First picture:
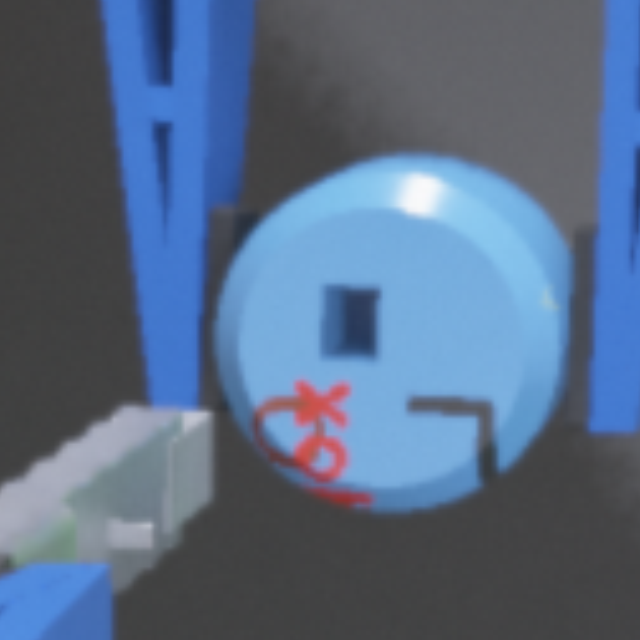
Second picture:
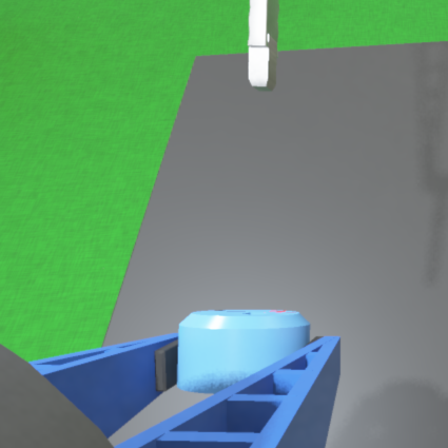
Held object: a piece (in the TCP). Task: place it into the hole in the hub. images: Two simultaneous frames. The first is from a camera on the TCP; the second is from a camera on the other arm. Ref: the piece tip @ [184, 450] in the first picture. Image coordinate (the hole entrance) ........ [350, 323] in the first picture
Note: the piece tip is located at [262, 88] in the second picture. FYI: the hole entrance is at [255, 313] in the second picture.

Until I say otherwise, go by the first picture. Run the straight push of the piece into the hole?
Yes. It's lined up and straight, so guide it straight in.
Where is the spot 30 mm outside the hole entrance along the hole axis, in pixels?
[261, 390]
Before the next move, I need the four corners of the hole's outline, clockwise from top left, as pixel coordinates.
[322, 284], [380, 287], [377, 363], [320, 360]
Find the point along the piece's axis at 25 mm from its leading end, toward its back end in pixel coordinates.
[71, 535]
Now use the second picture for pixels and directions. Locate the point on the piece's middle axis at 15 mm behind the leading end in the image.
[264, 23]
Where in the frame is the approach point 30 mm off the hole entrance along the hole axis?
[259, 180]
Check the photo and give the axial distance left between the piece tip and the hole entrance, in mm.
51.0 mm
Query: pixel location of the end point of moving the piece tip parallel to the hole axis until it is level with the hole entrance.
[256, 313]
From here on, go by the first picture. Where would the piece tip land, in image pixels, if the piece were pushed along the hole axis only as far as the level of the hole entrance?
[349, 324]
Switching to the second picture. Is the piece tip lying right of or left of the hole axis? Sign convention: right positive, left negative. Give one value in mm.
0.0
